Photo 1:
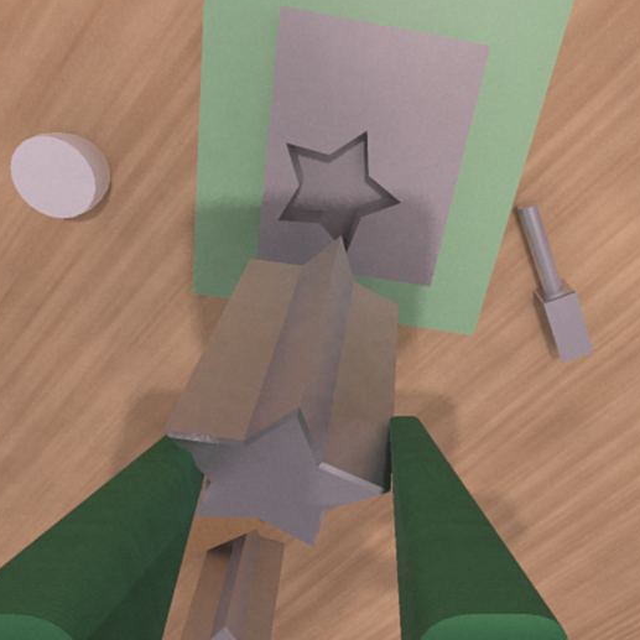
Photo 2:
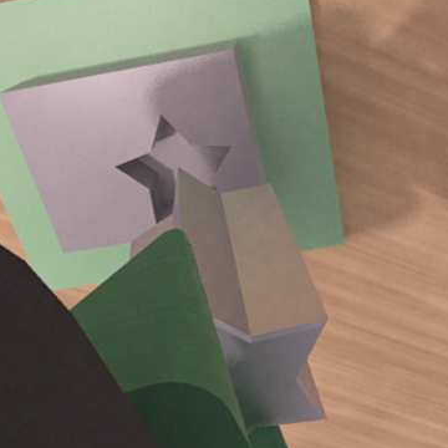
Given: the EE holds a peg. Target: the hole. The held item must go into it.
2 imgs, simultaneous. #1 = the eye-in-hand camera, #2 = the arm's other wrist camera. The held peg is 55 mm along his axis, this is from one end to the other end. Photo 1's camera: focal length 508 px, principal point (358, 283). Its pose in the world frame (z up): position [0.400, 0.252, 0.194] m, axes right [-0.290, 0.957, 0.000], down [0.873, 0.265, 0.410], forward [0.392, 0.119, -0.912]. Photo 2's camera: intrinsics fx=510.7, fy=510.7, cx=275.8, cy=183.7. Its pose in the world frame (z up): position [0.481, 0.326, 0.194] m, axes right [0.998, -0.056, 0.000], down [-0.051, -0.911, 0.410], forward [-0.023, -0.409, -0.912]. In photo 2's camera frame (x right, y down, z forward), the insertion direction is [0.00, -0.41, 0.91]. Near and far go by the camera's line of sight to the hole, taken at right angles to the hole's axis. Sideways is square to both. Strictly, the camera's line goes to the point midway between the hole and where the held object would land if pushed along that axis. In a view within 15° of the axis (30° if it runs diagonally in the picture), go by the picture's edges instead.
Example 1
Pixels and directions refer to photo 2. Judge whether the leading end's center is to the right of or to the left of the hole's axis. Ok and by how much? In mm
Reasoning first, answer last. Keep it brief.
Leading end at (210, 229), hole at (177, 174)
Gap along the axis ≈ 46.2 mm
Pushed straight in, it lands at (225, 165)
Its miss has a component of 42.4 px to the right
Scale that way ≈ 2.86 px/mm
Offset = 42.4 / 2.86 = 14.8 mm
So: right, 14.8 mm

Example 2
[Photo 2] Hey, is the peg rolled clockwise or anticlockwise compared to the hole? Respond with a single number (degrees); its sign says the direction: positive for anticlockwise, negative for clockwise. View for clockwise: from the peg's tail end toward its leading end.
10

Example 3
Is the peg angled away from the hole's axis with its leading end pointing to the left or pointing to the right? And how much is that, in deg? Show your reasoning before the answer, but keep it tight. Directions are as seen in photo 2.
Leading end at (210, 229)
50 mm back along its center line: (231, 367)
If it were straight, that would be at (177, 366)
The difference has a component of 51.3 px to the right
At about 5.47 px/mm, that's 51.3 / 5.47 = 9.4 mm
Its tail end leans asin(9.4 / 50) = 11° that way, so its leading end points to the left
So: left, 11°

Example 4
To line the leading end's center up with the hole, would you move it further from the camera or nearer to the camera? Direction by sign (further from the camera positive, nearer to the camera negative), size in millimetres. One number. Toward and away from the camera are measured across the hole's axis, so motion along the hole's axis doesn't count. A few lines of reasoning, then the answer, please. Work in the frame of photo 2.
Photo 2: leading end at (210, 229), hole at (177, 174)
Photo 1: leading end at (319, 299), hole at (335, 191)
Let g be the gap along the axis, d the offset away from photo 2's camera, and s the offset to the right in photo 2
s ≈ 14.8 mm
In photo 2 it looks 10.2 mm out along the axis: 0.43 g + 0.9 d - 0.08 s = 10.2
In photo 1 it looks 28.3 mm out along the axis: 0.25 g - 0.49 d + 0.84 s = 28.3
Solving: g = 45.6 mm, d = -9.1 mm
So: 9.1
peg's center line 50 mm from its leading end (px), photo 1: (277, 459)
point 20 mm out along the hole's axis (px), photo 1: (332, 208)
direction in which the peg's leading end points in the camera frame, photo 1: [0.09, -0.56, 0.82]
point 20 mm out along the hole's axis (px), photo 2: (166, 198)
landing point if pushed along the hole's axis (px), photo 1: (328, 241)
